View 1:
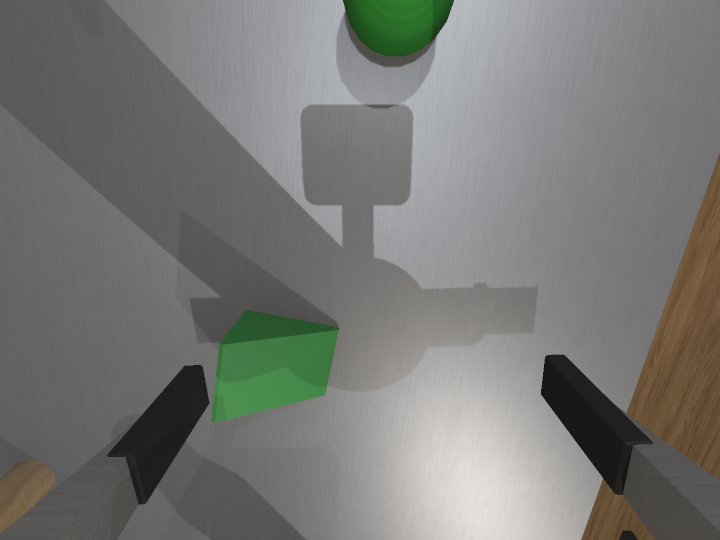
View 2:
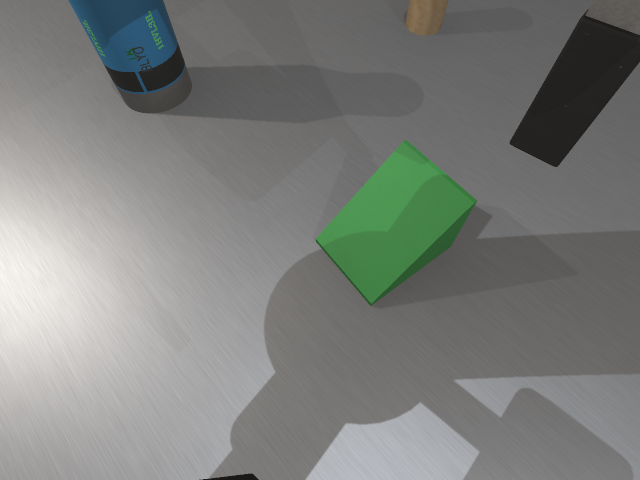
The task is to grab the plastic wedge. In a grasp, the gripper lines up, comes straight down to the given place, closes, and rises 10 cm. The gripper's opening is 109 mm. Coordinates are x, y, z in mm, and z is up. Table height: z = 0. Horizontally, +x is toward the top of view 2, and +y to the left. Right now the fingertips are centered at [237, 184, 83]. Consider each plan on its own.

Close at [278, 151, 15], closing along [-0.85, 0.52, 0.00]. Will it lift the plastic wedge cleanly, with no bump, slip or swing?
No.

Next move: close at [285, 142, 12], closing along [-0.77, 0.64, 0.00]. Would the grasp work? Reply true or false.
false

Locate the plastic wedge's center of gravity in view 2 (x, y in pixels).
[398, 222]
